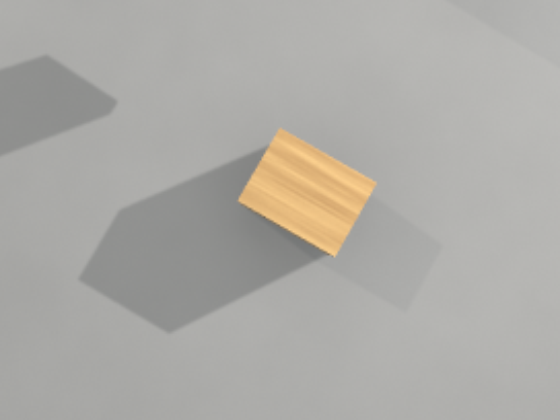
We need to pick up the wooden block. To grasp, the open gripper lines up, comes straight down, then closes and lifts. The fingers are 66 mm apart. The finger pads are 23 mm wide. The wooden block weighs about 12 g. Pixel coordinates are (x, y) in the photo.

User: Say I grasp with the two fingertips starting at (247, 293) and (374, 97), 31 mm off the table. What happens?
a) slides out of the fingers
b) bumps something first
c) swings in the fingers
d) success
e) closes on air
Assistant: e
